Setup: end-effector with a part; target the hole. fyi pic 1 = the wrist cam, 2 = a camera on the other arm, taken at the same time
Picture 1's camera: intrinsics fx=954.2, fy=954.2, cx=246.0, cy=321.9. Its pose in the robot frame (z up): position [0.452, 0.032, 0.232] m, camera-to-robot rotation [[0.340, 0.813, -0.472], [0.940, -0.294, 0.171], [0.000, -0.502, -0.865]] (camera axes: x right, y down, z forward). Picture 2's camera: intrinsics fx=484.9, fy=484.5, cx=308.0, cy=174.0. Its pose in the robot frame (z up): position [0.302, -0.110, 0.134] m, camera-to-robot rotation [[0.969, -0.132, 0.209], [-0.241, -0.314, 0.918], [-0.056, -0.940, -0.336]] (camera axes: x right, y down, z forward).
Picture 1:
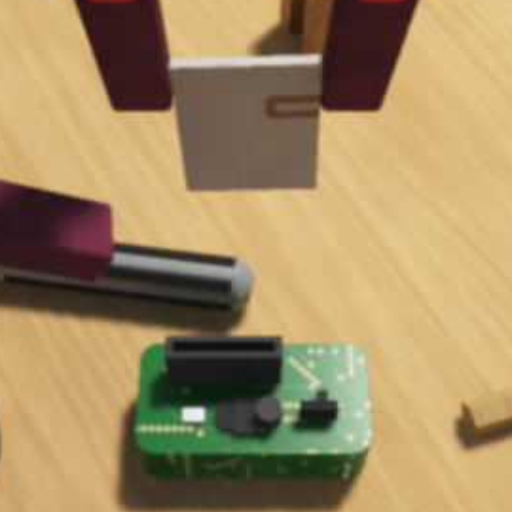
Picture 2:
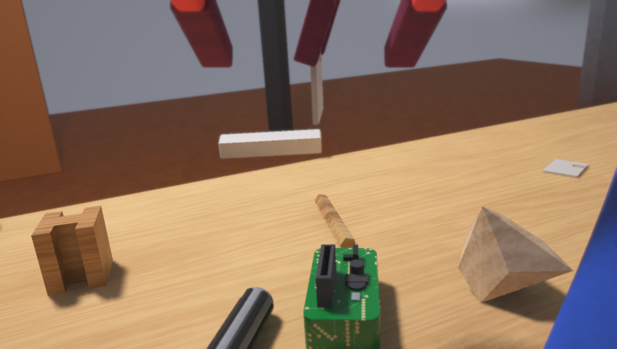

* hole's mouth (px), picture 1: (223, 346)
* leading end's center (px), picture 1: (251, 186)
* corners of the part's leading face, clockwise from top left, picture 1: (187, 183), (316, 180), (316, 189), (187, 192)
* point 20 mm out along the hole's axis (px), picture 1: (221, 302)
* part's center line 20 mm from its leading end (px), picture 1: (247, 113)
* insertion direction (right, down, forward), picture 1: [0.00, 0.50, 0.87]
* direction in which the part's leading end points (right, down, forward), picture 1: [0.04, 0.49, 0.87]
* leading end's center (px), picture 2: (318, 116)
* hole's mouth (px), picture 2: (325, 259)
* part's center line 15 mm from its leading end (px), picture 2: (316, 78)
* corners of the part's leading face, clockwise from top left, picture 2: (318, 108), (323, 108), (318, 124), (312, 124)
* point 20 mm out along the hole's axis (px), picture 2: (323, 216)
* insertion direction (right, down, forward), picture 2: [0.06, 0.94, 0.34]
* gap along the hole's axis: 0.060 m
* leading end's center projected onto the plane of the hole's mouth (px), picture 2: (325, 252)
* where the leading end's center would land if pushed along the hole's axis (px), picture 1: (250, 343)
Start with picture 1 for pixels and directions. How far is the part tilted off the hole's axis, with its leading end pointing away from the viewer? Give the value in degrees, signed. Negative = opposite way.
0.7
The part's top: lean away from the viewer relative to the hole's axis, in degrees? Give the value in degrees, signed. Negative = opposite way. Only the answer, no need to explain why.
-0.7
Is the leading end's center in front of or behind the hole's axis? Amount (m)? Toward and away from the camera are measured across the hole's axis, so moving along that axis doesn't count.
0.001 m behind
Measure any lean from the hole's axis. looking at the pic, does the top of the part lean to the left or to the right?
left
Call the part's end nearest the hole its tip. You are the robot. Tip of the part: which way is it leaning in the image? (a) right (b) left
a
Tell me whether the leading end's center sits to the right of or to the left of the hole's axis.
right
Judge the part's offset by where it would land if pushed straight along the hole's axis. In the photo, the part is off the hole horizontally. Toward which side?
The right side
